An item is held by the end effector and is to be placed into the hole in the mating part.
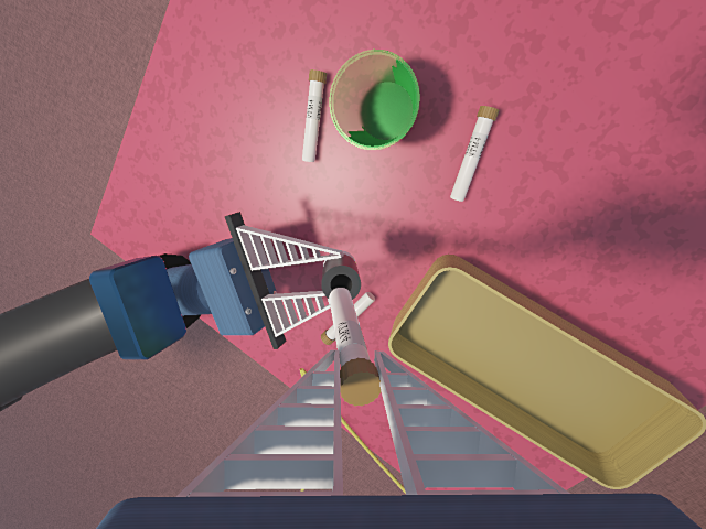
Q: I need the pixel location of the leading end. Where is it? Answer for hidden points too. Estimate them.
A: (339,296)
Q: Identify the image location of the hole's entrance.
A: (341,284)
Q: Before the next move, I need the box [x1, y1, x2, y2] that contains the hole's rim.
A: [330, 274, 352, 295]
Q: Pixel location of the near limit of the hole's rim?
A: (340,274)
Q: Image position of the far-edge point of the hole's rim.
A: (341,295)
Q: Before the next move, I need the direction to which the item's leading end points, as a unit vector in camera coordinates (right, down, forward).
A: [-0.15, -0.34, 0.93]
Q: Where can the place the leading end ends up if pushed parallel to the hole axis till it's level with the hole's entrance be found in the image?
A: (339,282)
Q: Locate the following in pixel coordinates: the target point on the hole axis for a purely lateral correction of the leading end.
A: (342,298)
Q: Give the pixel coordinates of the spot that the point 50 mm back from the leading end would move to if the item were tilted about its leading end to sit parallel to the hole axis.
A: (342,338)
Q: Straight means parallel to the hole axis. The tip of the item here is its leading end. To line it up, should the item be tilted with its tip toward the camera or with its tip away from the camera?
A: Tilt it 6° with its tip away from the camera.
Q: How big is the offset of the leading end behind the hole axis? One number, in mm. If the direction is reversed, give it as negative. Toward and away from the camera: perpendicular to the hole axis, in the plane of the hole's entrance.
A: -1
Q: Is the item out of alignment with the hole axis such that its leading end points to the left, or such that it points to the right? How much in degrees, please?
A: left, 4 degrees
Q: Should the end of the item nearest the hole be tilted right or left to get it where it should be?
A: right
